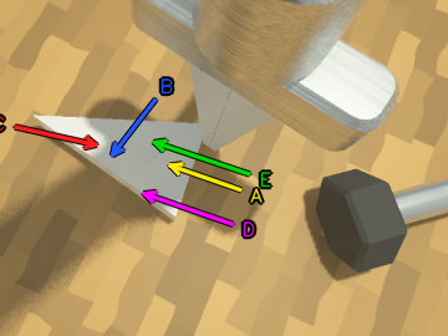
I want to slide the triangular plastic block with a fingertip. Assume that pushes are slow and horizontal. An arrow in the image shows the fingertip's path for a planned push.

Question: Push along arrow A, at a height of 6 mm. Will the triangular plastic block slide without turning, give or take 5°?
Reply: Yes

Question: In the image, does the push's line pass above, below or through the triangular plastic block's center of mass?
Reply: Through it

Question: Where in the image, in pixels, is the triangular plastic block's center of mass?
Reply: (138, 154)

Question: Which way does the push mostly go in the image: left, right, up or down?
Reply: left

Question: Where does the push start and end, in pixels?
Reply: From (240, 189) to (170, 165)
